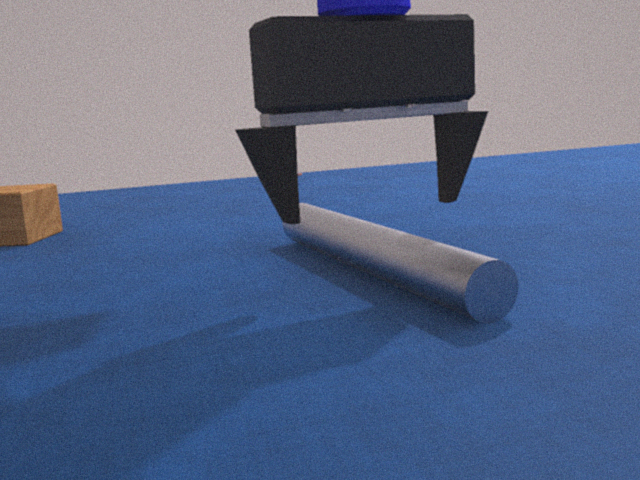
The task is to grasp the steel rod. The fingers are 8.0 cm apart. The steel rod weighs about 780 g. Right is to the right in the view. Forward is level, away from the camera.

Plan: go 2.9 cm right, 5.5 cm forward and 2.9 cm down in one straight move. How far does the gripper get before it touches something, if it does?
About 4.9 cm
